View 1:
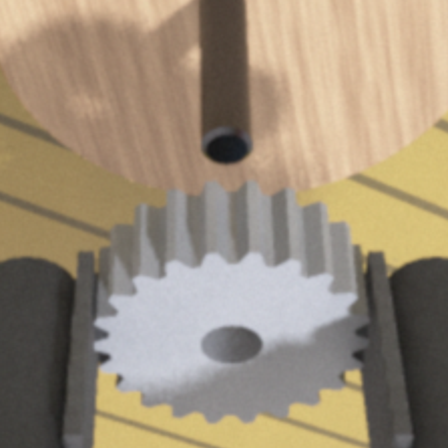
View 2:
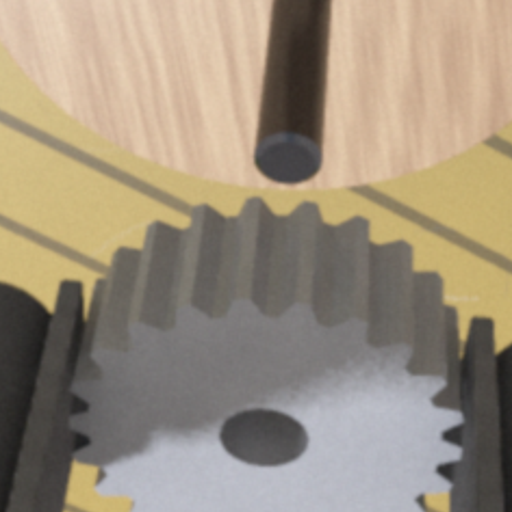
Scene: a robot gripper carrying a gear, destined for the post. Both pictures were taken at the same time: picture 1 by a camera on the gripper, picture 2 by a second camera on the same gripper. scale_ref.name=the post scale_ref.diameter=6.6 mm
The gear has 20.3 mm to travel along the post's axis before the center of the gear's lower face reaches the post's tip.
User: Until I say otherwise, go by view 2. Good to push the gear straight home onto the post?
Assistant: Yes. It's lined up and straight, so guide it straight on.
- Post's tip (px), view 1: [227, 149]
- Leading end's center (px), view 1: [229, 274]
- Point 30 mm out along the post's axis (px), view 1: [232, 340]
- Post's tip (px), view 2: [287, 163]
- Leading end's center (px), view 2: [273, 333]
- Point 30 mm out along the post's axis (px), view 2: [263, 432]
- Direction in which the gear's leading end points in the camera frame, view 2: [0.05, -0.52, 0.85]
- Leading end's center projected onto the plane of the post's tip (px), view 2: [288, 163]
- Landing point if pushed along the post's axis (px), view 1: [226, 149]
